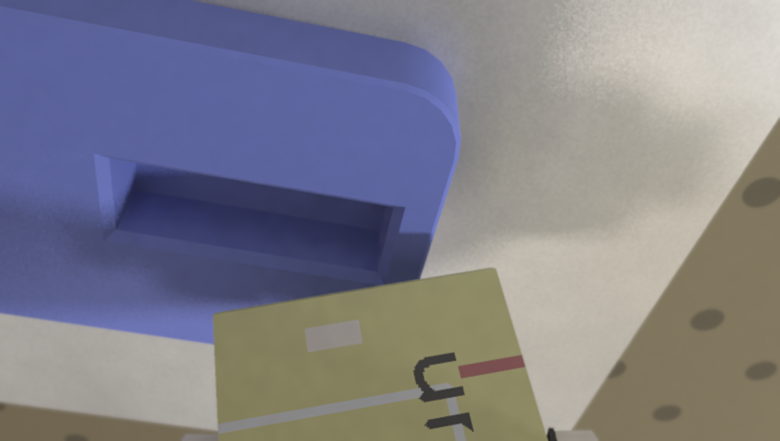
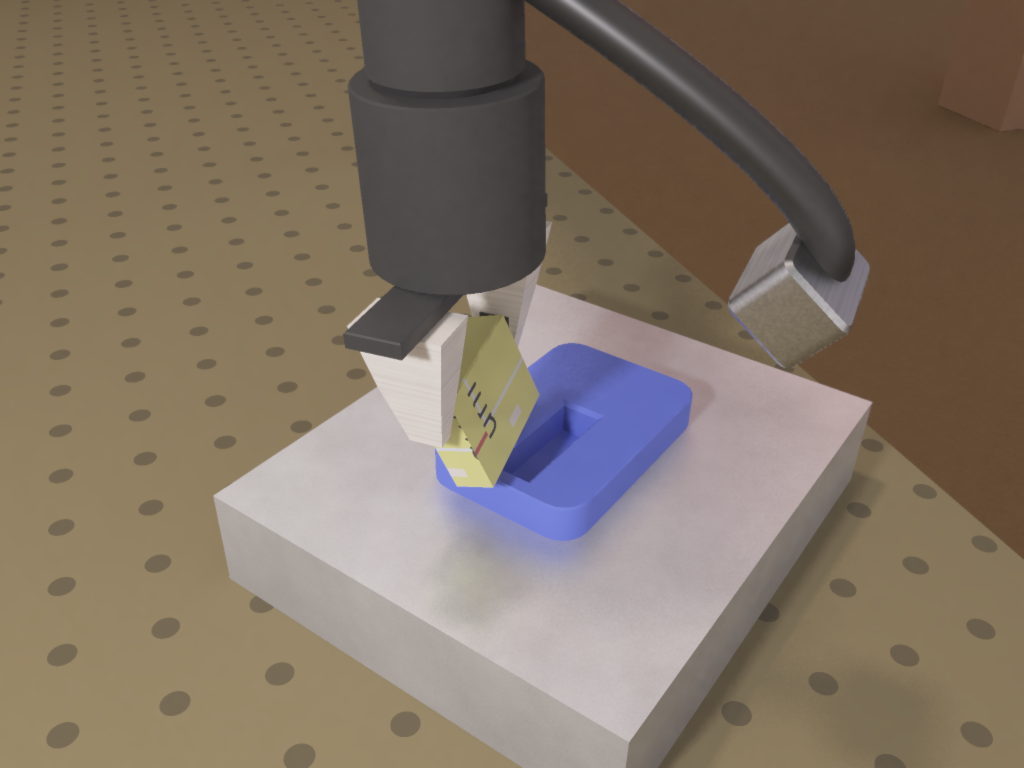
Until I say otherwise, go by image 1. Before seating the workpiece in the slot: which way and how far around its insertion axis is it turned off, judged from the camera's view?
counterclockwise 13°
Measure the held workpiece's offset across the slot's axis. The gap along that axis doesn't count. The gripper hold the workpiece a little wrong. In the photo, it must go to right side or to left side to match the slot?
Left side
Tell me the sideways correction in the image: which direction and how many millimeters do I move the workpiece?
Left, 22.2 mm
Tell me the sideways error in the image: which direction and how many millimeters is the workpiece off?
Right, 22.2 mm
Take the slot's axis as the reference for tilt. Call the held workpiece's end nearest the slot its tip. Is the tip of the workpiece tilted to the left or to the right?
The tip is tilted to the left.
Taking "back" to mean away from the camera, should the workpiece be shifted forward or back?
forward
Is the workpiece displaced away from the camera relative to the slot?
Yes
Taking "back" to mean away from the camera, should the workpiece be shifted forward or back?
forward
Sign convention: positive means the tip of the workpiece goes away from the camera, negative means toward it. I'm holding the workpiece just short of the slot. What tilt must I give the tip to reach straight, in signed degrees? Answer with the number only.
16
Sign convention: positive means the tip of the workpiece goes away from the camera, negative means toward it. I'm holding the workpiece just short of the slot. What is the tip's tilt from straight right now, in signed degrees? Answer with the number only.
-16
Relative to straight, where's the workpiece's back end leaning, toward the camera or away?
It's leaning away from the camera.
